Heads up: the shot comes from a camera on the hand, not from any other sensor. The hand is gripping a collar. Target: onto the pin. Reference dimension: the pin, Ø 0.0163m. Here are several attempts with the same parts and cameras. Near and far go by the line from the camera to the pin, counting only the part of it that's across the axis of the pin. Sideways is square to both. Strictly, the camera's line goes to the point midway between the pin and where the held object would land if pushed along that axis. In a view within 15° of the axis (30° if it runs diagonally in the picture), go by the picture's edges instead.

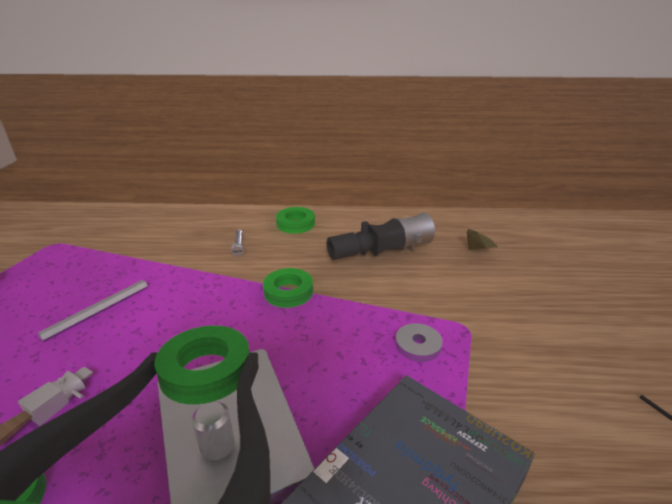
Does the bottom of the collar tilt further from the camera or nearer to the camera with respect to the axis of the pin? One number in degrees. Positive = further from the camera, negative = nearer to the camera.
-4
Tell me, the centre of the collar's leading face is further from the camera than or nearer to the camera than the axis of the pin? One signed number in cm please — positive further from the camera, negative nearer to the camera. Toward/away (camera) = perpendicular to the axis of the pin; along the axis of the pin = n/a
-0.11
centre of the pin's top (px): (209, 413)
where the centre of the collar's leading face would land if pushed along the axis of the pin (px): (215, 413)
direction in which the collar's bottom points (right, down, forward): [0.00, 0.89, 0.46]

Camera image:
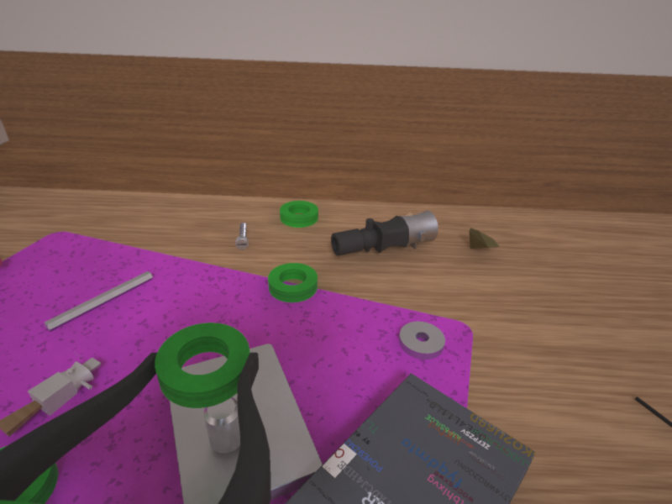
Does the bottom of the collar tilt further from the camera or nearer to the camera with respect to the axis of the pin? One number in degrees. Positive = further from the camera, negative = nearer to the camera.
2
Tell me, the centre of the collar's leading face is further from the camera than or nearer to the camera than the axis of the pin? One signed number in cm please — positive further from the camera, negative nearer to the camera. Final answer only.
-0.17
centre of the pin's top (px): (221, 407)
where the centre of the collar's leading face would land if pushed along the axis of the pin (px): (214, 412)
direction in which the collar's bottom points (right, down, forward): [-0.07, 0.82, 0.57]

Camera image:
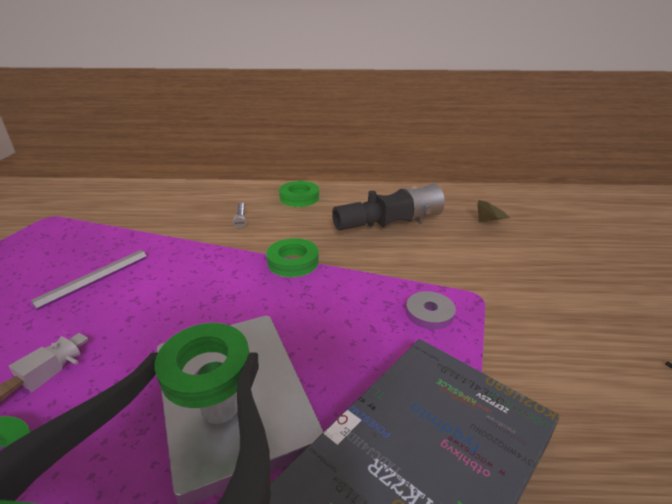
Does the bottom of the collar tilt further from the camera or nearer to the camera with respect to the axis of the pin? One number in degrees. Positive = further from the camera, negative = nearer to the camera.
2
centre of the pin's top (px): (212, 372)
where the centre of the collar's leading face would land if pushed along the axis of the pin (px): (207, 372)
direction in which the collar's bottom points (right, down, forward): [0.00, 0.82, 0.57]
